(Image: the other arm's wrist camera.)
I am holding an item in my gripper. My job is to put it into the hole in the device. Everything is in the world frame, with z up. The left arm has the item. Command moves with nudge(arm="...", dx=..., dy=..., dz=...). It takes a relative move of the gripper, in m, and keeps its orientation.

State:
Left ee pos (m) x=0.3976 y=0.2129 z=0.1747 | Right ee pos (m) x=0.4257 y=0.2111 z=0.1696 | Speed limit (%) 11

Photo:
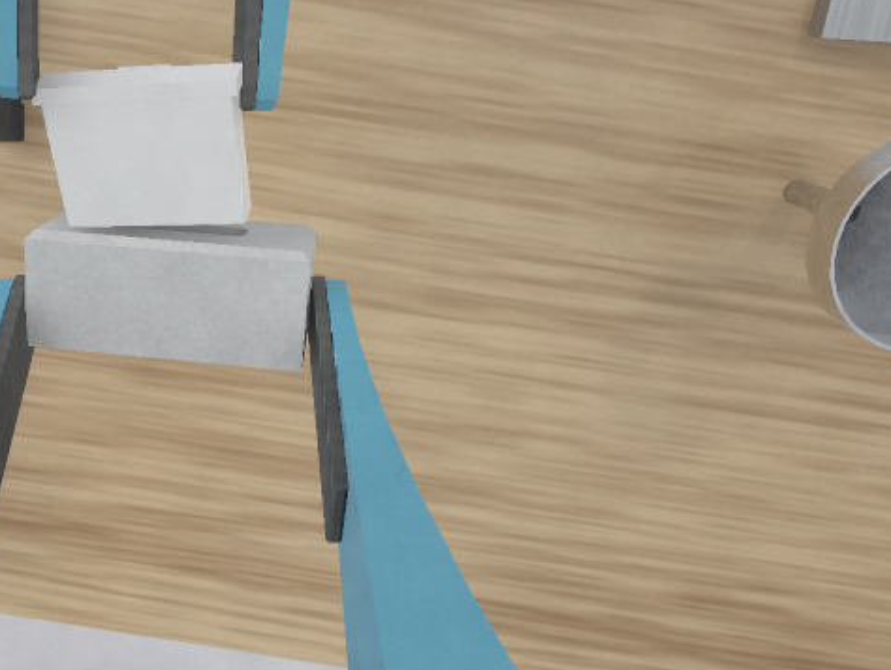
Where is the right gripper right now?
x=0.4257 y=0.2111 z=0.1696
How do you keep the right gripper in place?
nudge(arm="right", dx=0.0000, dy=0.0000, dz=0.0000)
